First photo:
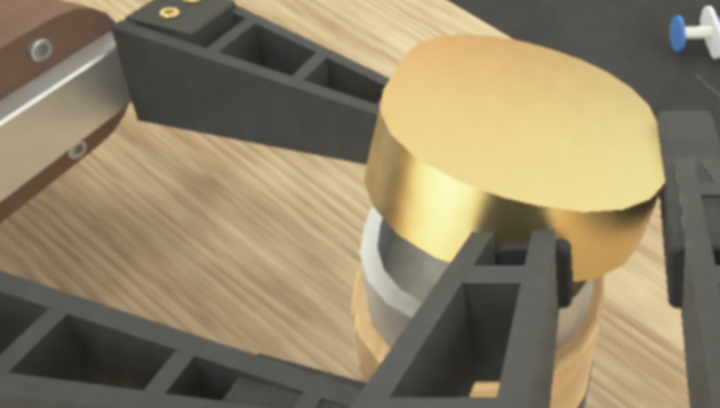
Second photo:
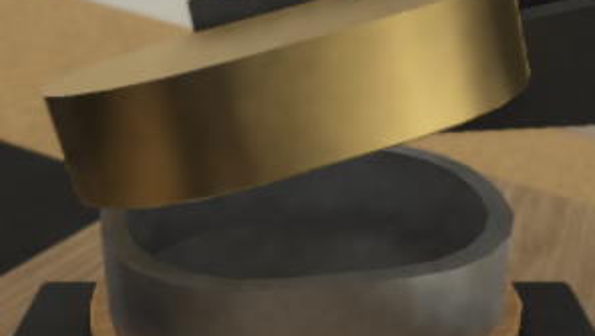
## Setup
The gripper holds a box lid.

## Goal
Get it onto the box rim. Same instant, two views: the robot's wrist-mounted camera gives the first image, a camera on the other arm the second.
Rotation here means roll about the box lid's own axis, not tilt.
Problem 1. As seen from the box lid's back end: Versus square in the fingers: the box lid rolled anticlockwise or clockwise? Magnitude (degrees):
Anticlockwise, 3°
